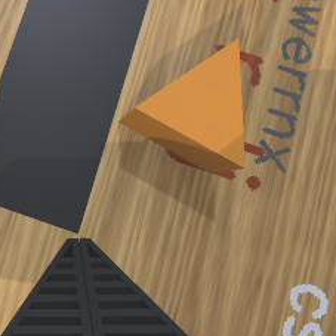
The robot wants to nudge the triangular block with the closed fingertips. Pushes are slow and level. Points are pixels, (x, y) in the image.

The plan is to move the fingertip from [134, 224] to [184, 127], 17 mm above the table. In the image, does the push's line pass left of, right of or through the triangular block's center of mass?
Through it

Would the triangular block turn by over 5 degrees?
No
